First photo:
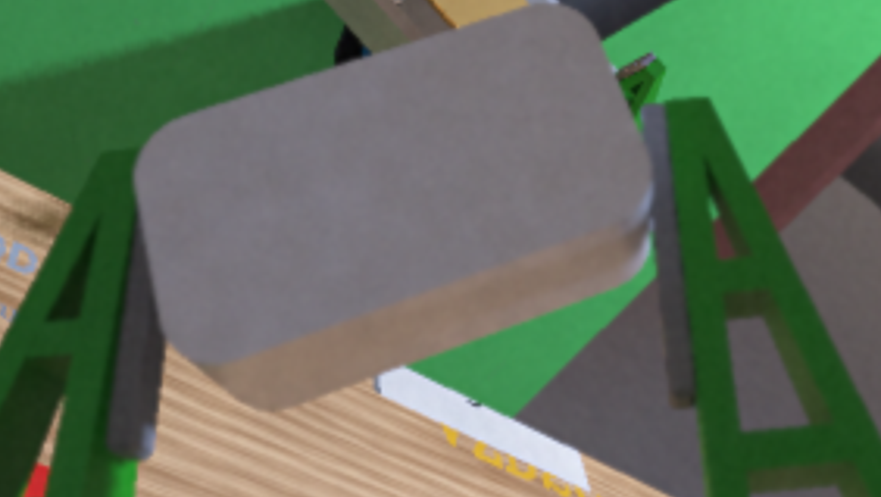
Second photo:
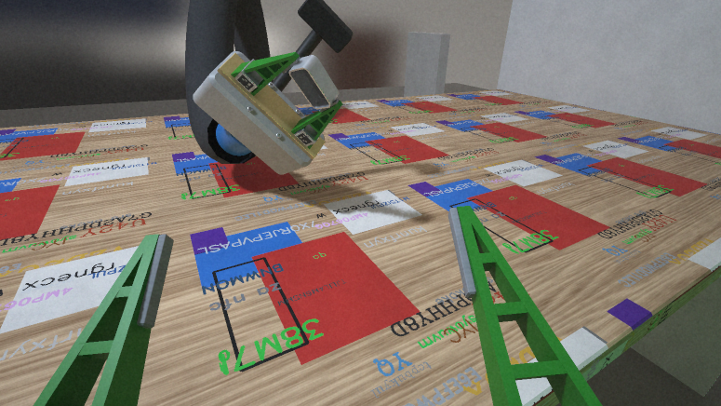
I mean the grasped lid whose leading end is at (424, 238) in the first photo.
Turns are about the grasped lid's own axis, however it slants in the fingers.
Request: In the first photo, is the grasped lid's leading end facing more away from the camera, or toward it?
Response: Away
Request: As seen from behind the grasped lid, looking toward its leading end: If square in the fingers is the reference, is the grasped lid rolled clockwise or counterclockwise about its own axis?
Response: Counterclockwise
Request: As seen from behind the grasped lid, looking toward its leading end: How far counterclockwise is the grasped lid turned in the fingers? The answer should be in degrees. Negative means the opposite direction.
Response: +16
